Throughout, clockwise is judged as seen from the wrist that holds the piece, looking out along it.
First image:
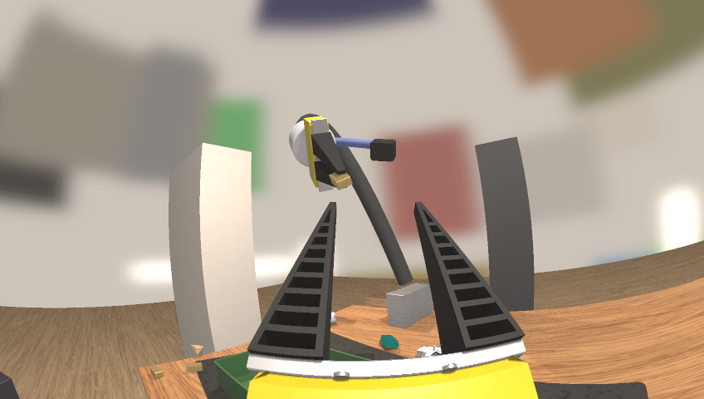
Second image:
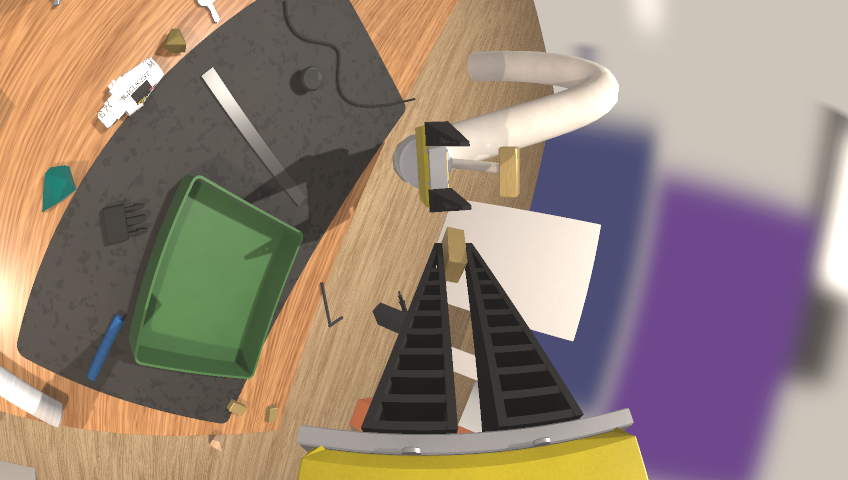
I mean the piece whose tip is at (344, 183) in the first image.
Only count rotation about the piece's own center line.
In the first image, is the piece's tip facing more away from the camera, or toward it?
toward
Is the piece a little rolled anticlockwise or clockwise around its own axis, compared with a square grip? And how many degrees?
14° clockwise
